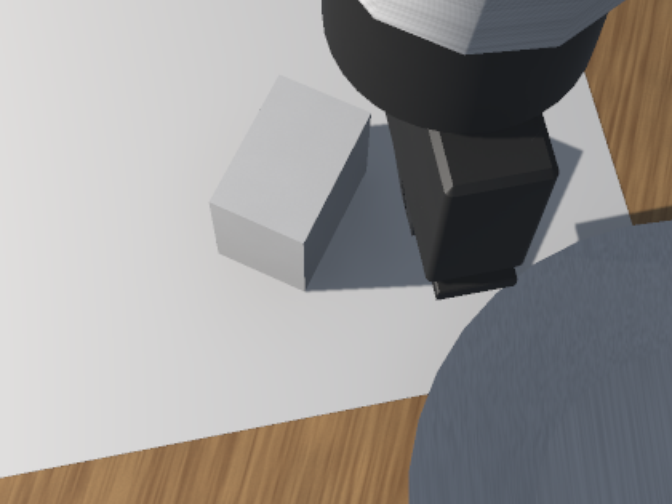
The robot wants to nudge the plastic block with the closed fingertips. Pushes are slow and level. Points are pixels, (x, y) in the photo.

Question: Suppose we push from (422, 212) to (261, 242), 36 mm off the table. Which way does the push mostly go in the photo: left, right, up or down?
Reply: left

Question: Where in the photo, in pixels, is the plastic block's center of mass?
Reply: (292, 185)

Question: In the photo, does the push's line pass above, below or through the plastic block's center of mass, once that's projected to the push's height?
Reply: Below it

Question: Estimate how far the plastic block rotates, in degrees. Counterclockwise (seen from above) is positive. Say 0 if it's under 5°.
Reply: -36
